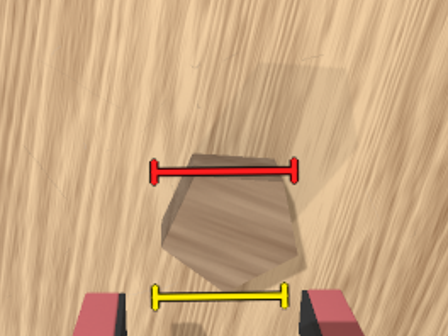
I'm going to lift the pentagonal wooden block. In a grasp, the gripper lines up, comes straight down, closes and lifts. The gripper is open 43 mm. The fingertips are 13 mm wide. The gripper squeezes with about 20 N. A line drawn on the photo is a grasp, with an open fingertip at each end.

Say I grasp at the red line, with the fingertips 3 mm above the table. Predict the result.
It's held firmly, and lifts cleanly.
